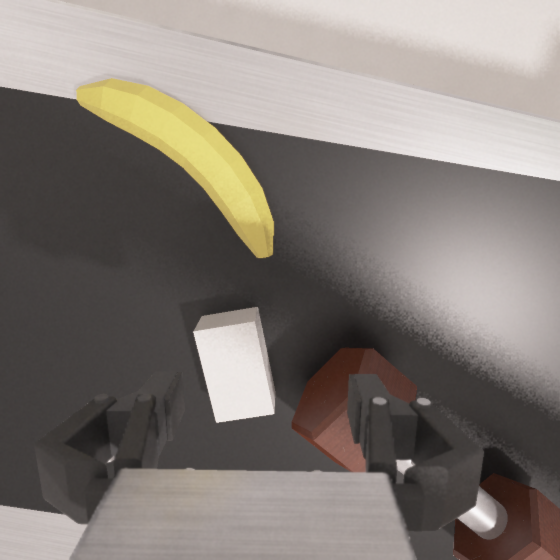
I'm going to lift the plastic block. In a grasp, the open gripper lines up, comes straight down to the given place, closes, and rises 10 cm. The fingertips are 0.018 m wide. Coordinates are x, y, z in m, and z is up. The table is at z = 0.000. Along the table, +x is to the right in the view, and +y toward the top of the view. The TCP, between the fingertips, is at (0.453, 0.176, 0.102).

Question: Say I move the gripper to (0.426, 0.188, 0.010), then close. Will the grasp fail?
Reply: Yes

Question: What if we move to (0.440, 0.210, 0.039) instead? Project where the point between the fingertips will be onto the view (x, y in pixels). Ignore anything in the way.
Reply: (246, 272)

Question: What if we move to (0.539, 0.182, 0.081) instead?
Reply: (459, 357)

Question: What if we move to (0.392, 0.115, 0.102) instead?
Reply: (131, 512)

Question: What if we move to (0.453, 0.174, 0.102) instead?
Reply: (265, 397)

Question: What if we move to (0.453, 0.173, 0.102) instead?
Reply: (265, 398)

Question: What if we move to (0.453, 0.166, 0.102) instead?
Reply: (265, 413)

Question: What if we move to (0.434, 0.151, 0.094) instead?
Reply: (223, 433)
